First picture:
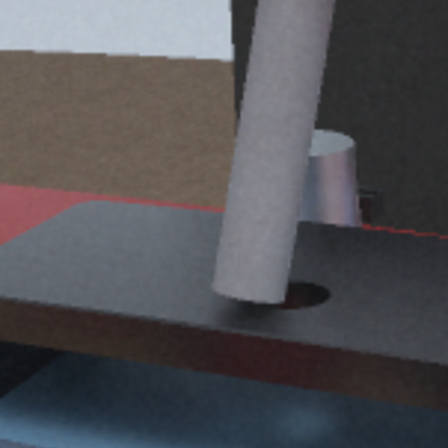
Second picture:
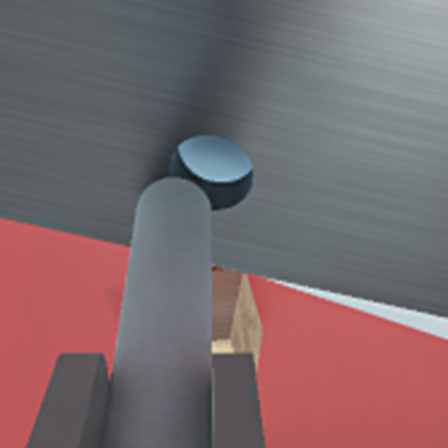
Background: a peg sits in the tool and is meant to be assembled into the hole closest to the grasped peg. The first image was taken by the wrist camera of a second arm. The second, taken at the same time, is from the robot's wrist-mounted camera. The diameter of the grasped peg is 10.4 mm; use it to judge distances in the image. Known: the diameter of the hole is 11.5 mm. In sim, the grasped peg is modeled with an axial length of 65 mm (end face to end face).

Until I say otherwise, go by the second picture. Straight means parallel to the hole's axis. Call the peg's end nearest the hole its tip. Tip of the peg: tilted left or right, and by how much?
Left by 4.9°
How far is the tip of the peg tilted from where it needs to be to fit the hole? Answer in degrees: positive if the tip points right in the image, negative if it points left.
-4.9°
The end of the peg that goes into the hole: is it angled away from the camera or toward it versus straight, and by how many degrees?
Away from the camera, 14.4°
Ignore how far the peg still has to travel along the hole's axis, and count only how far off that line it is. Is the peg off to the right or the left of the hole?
It's off to the left.
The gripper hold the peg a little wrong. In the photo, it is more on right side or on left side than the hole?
Left side
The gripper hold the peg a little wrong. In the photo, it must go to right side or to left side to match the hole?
Right side
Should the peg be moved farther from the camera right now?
No
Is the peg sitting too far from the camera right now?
Yes
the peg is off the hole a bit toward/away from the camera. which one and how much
away, 7 mm
